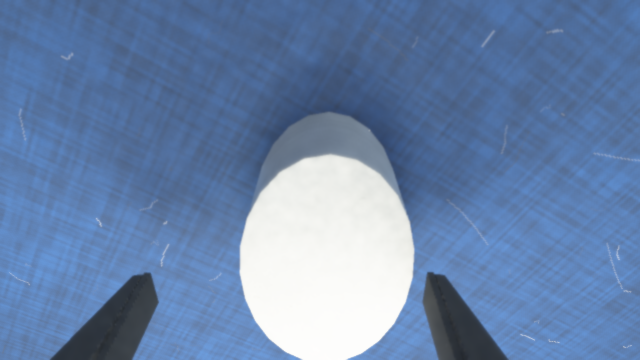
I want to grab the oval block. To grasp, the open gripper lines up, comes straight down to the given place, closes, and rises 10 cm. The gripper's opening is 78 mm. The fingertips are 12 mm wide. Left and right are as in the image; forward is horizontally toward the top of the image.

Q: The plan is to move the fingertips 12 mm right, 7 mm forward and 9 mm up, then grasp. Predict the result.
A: The fingers miss it, and close on air.

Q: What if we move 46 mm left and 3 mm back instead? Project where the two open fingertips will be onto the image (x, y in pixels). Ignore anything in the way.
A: [3, 292] and [267, 292]

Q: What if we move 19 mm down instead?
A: [175, 246] and [412, 246]
